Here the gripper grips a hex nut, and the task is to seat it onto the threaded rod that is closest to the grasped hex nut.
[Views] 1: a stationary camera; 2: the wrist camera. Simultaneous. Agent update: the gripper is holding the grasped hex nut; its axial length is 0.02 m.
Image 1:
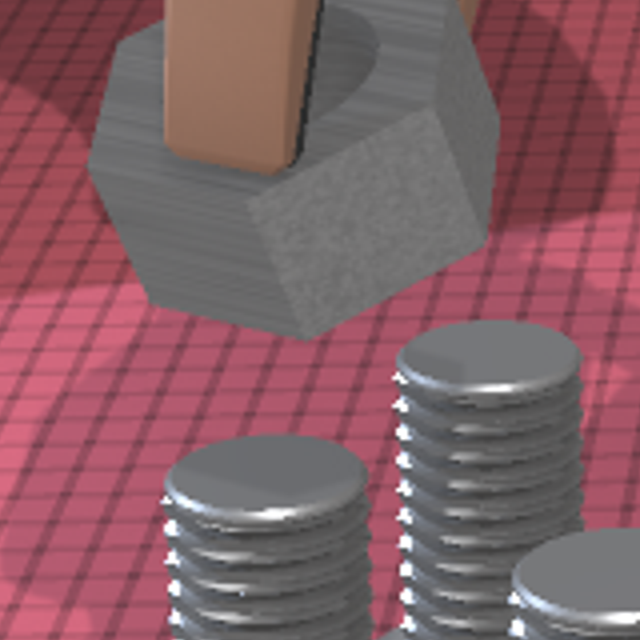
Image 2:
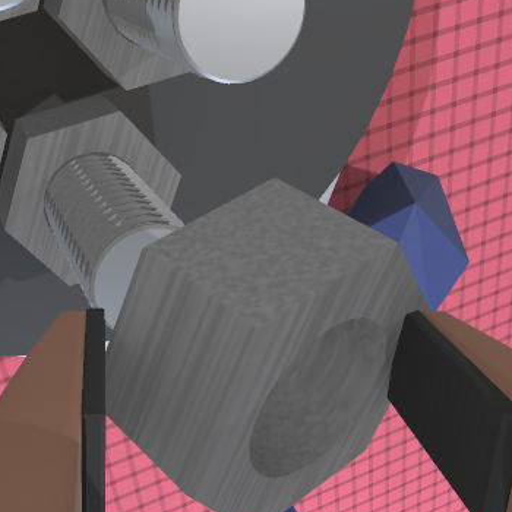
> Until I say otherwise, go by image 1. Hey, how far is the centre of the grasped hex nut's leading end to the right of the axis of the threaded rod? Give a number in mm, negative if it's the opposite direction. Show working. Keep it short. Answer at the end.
Leading end at (329, 212), threaded rod at (266, 471)
Gap along the axis ≈ 32.7 mm
Pushed straight on, it lands at (339, 478)
Its miss has a component of 72.8 px right
Scale that way ≈ 8.81 px/mm
Offset = 72.8 / 8.81 = 8.3 mm
Answer: 8.3
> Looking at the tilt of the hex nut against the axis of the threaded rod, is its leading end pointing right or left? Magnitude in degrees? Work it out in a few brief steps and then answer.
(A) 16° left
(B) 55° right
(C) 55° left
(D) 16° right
Leading end at (329, 212)
10 mm back along its center line: (301, 145)
If it were straight, that would be at (326, 128)
The difference has a component of 25.9 px left
At about 9.16 px/mm, that's 25.9 / 9.16 = 2.8 mm
Its back end leans asin(2.8 / 10) = 16° that way, so its leading end points right
Answer: D
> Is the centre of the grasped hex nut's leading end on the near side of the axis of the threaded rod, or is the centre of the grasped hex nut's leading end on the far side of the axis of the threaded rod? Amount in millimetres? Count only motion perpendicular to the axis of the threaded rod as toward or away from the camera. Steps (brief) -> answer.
Image 1: leading end at (329, 212), threaded rod at (266, 471)
Image 2: leading end at (213, 320), threaded rod at (151, 284)
Let g be the gap along the axis, d the offset away from image 1's camera, and s the offset to the right in image 1
s ≈ 8.3 mm
In image 1 it looks 28.6 mm out along the axis: 0.91 g + 0.41 d = 28.6
In image 2 it looks 4.3 mm across the axis (right is positive): -0.99 d + 0.17 s = 4.3
Solving: g = 32.7 mm, d = -2.9 mm
Answer: 2.9 mm to the near side
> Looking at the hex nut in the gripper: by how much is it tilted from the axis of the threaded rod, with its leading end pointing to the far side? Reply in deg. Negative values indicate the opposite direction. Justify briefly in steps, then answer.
If it were straight, the hex nut would be seen about 70° from end-on
It's seen about 54° from end-on
Its back end leans 70 - 54 = 16° to the near side, so its leading end points to the far side
Answer: 16
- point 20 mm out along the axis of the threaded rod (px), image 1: (259, 311)
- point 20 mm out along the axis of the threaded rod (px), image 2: (186, 333)
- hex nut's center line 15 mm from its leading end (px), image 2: (289, 377)
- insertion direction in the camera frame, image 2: [-0.23, -0.43, 0.87]
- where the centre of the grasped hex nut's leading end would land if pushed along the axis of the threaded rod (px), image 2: (149, 240)
